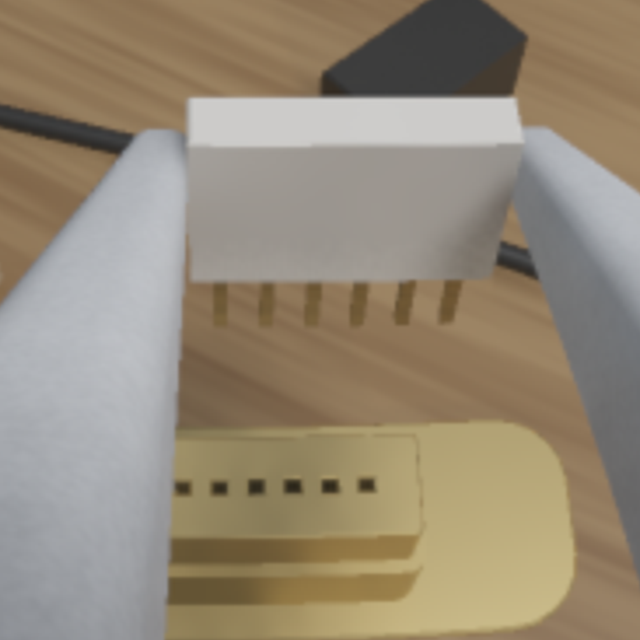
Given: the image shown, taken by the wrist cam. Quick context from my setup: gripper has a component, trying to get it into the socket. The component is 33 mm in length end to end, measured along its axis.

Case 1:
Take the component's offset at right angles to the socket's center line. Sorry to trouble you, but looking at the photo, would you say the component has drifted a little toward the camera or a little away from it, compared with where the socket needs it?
away
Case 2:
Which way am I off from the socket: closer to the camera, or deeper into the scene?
Deeper into the scene.
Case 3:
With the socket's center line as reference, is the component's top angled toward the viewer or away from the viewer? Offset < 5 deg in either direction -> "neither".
Away
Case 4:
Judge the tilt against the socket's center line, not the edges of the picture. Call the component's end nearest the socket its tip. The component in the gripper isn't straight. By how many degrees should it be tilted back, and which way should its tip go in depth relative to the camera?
6.8°, tip away from the camera
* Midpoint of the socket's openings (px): (274, 486)
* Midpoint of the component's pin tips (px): (333, 320)
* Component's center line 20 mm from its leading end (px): (346, 209)
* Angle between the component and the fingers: 65.6 deg
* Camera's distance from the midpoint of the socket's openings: 18.6 cm
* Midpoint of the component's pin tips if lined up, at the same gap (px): (285, 356)
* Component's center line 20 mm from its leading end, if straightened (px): (346, 229)
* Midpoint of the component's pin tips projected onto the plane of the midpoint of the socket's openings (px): (313, 456)
